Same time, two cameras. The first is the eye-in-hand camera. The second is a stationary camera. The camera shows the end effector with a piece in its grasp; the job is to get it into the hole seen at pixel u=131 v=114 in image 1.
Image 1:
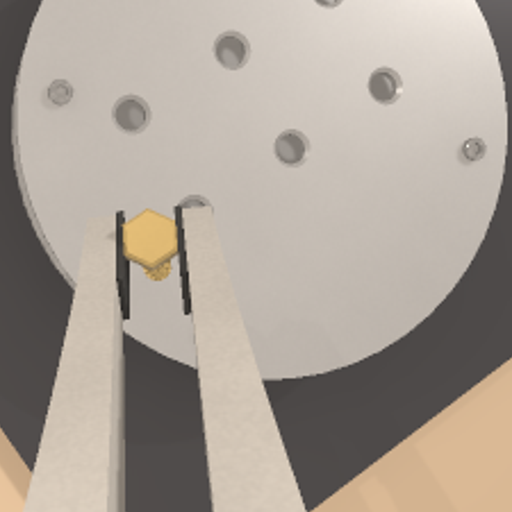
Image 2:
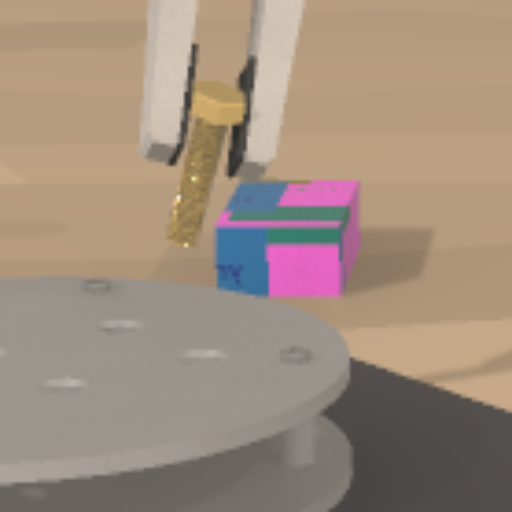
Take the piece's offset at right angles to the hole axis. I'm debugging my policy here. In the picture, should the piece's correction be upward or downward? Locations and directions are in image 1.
Upward
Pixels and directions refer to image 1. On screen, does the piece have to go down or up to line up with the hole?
Up
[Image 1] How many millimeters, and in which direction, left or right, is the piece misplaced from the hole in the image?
2.5 mm, right
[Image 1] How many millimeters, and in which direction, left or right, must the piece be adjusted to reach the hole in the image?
2.5 mm, left
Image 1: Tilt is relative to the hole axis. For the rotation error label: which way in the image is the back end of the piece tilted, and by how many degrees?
Left, 15°
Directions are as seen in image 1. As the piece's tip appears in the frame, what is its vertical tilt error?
Tip tilted down
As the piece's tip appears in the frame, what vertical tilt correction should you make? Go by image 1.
Tip tilted up
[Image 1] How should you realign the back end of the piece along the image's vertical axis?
Tilt it down
